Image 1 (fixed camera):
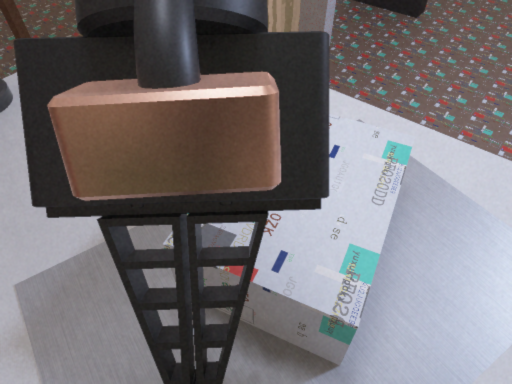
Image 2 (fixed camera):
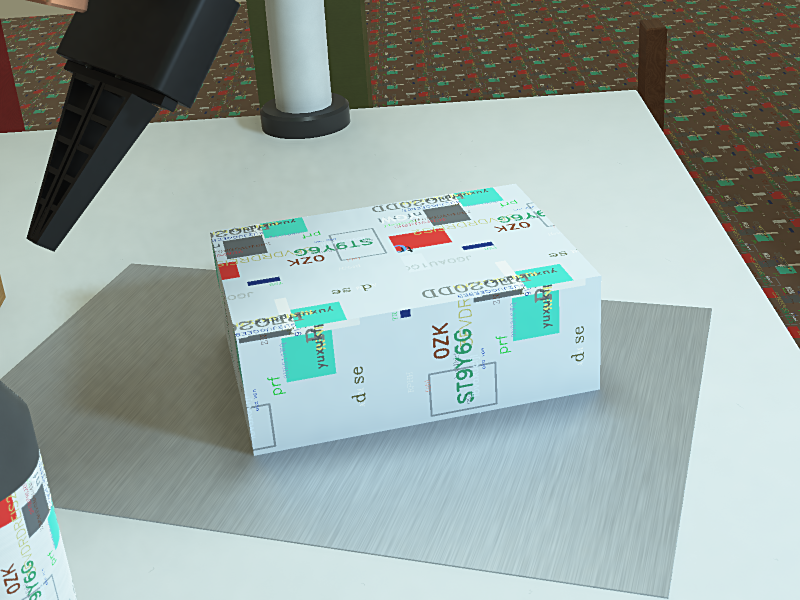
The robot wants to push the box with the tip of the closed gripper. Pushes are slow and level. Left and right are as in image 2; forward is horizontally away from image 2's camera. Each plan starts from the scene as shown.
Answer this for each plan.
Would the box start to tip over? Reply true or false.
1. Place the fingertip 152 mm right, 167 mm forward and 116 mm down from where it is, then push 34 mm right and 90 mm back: false
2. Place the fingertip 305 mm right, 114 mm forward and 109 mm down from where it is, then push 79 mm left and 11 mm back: false
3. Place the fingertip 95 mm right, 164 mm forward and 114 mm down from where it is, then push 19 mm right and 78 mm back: false
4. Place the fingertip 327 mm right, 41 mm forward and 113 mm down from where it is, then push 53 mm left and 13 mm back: false
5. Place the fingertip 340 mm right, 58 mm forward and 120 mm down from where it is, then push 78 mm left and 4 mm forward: false
